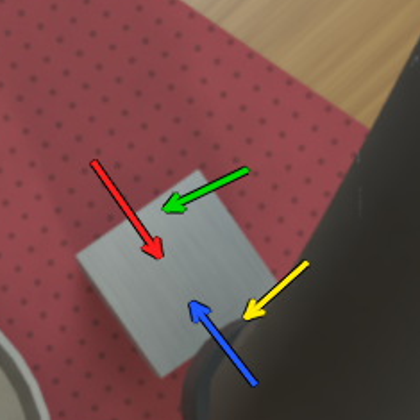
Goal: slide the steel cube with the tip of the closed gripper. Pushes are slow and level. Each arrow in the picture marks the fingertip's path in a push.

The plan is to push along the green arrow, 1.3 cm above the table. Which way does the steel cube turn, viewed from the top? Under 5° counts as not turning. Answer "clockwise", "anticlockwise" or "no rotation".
anticlockwise
